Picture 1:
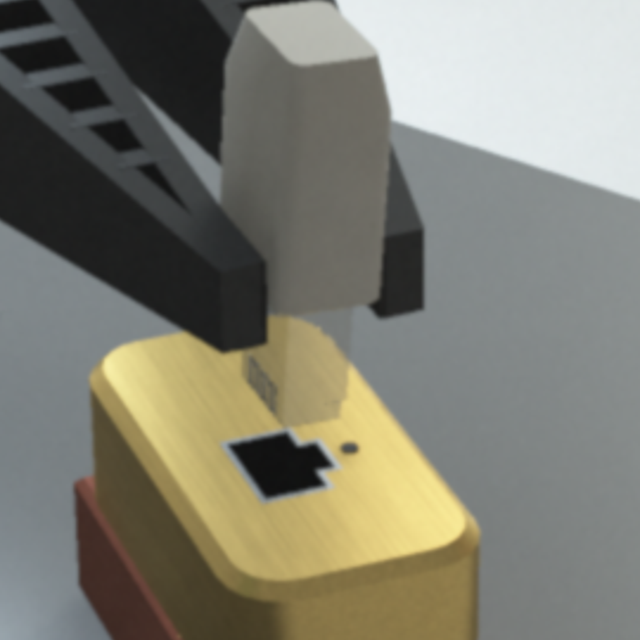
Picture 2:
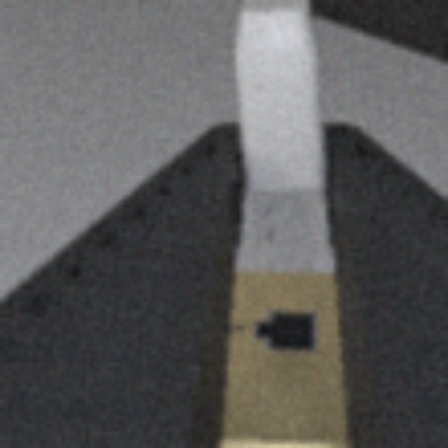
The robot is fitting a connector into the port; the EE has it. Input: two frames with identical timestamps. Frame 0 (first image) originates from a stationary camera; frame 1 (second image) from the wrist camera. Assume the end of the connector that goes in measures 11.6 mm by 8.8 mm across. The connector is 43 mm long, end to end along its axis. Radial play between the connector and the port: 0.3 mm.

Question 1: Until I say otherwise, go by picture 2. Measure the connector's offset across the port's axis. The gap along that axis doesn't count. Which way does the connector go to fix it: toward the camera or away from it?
Toward the camera, 5 mm.
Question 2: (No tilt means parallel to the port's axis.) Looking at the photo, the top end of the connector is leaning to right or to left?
left
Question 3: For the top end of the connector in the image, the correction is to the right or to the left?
right
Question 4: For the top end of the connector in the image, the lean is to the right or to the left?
left
